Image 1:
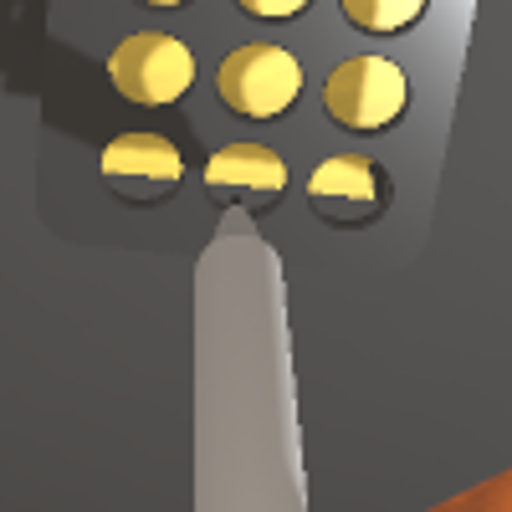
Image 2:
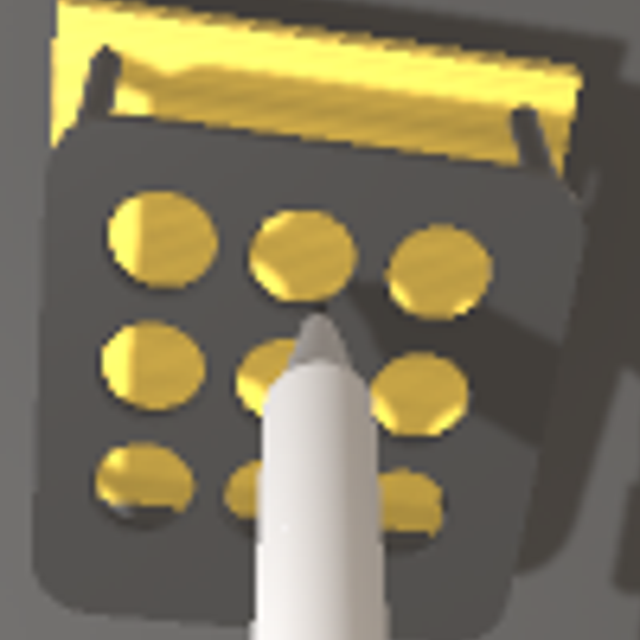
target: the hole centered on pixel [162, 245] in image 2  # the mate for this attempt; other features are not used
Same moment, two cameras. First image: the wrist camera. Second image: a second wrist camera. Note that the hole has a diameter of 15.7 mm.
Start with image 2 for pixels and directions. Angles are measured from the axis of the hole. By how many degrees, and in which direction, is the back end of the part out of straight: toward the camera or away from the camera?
2°, away from the camera

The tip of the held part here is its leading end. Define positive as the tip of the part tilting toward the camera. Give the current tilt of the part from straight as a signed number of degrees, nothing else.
2

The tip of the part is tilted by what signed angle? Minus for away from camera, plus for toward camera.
+2°

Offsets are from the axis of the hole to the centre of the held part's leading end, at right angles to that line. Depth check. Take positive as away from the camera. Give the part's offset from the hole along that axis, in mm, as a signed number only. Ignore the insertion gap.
+2.6

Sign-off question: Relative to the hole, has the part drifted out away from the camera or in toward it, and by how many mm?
Out away from the camera, 2.6 mm

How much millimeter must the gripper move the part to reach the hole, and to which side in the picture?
22.7 mm to the left
